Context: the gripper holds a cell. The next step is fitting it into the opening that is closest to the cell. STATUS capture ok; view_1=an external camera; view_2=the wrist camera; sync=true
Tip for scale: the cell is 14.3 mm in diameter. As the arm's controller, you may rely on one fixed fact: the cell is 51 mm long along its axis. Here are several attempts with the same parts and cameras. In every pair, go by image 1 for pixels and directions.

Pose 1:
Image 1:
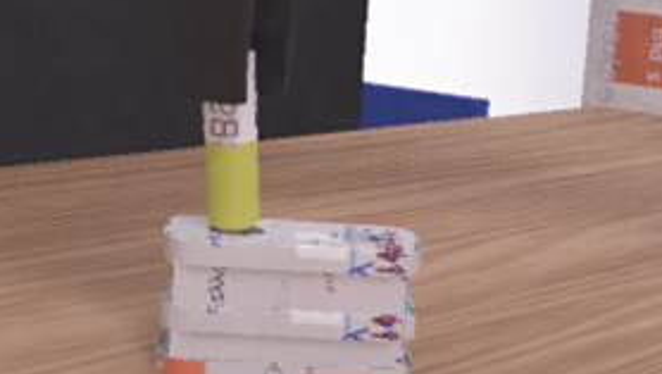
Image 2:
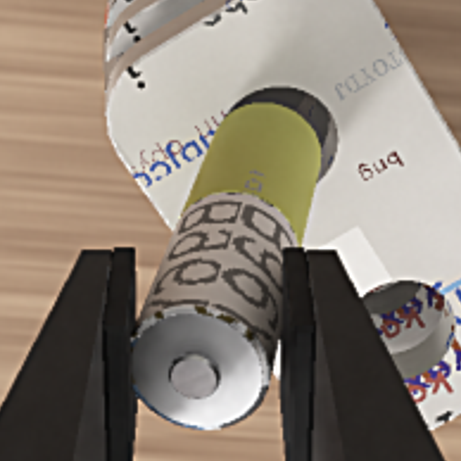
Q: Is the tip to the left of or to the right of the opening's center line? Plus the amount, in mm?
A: 1 mm left
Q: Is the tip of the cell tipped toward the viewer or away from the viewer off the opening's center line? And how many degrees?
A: 13° away
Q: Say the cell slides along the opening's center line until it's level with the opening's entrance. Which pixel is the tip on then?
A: [233, 230]
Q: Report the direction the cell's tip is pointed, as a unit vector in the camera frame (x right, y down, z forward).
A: [-0.01, 0.93, 0.37]

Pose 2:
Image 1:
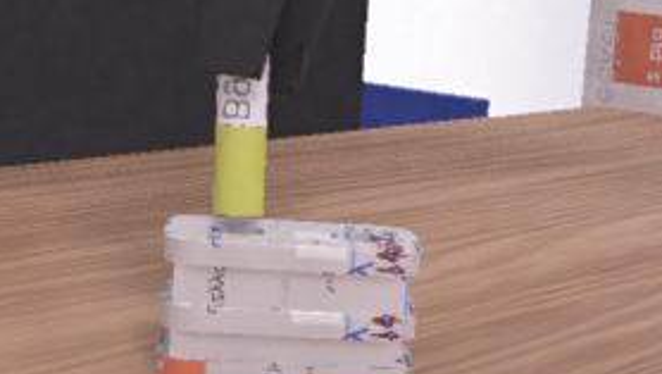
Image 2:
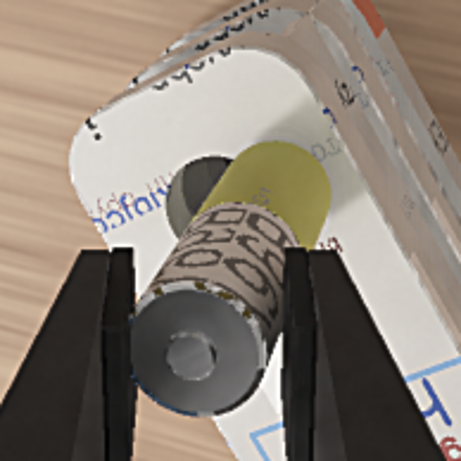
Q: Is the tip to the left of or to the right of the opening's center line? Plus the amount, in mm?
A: 0 mm
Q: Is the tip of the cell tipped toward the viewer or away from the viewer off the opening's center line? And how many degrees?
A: 7° toward
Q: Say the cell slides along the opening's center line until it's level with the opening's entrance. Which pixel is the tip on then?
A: [237, 223]
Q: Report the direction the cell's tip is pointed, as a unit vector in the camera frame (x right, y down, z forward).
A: [-0.04, 1.00, 0.02]

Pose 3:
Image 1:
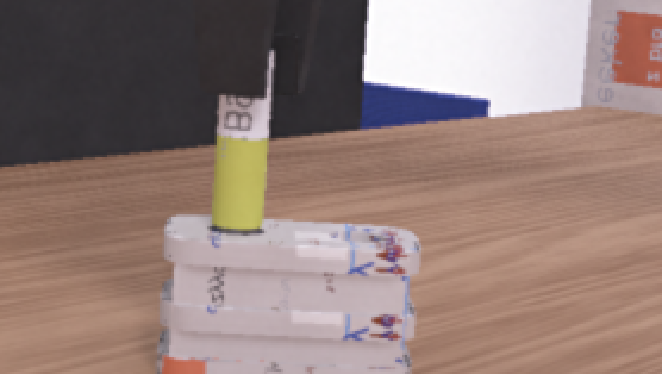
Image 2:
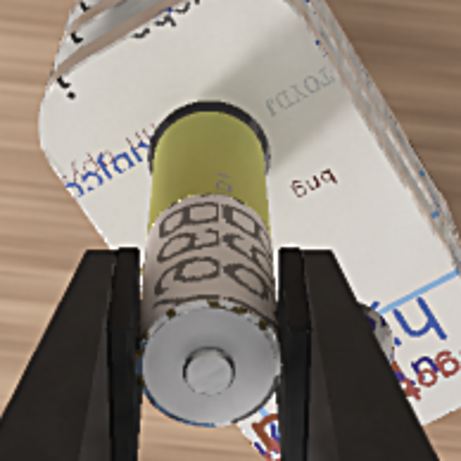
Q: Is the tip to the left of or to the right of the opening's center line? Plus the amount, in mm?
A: 0 mm
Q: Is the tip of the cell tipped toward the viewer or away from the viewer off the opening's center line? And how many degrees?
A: 0°
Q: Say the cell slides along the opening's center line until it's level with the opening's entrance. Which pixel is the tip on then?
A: [236, 229]
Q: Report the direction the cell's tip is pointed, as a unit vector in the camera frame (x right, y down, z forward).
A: [-0.08, 0.99, 0.14]

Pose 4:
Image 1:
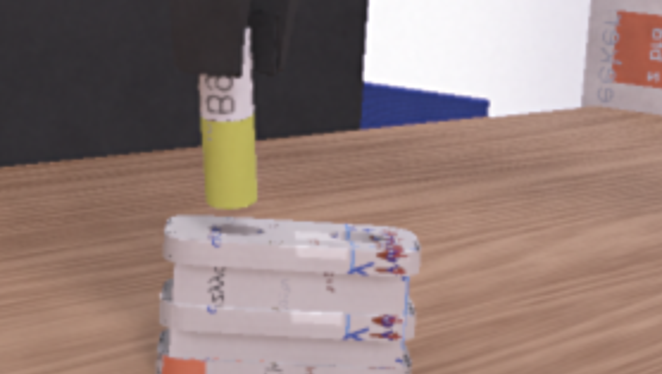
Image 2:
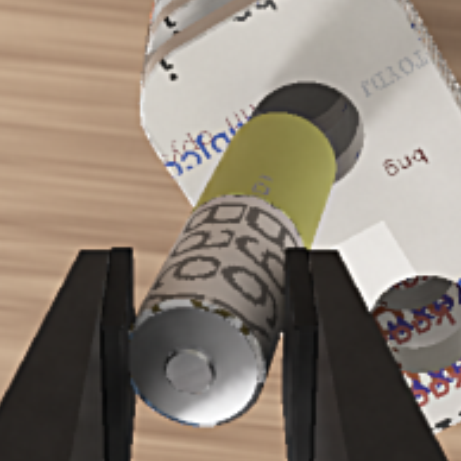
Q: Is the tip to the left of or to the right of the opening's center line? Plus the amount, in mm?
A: 2 mm left
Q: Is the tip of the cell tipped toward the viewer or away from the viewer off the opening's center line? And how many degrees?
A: 11° away
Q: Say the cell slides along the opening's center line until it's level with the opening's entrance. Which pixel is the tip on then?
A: [229, 231]
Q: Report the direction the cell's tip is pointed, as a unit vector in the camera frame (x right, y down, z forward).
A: [0.01, 0.94, 0.33]
